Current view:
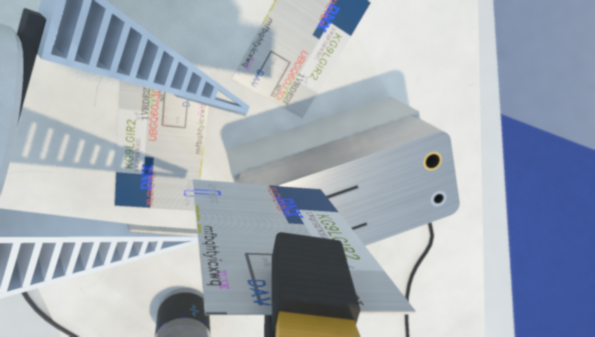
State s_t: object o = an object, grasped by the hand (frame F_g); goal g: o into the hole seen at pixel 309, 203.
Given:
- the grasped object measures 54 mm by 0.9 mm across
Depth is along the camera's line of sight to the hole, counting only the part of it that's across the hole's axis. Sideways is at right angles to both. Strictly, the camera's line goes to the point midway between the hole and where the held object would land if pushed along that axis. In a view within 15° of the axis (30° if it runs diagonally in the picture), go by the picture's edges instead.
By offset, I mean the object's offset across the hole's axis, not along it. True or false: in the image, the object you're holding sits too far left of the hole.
True

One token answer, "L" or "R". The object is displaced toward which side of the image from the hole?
L

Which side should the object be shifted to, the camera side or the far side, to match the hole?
The far side, 39 mm.

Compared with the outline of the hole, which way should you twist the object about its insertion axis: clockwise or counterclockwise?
Twist it counterclockwise.

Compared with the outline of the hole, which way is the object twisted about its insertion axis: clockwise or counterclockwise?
It's twisted clockwise.

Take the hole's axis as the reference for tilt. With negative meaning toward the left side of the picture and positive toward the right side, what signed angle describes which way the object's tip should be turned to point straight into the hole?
+2°
